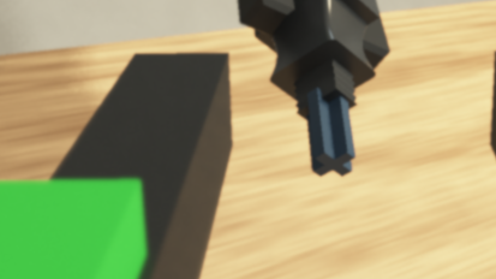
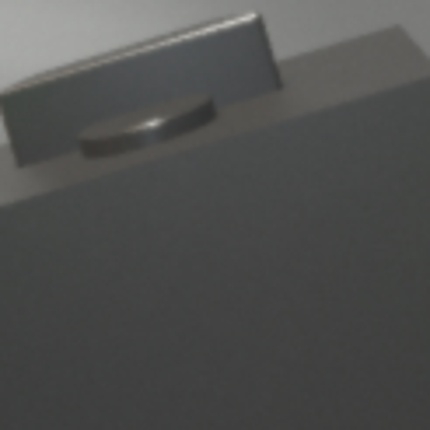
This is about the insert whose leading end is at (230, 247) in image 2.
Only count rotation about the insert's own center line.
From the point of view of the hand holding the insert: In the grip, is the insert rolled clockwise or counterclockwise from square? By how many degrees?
16.4° counterclockwise
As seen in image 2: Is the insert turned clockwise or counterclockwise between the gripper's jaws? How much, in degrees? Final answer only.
16.4° counterclockwise
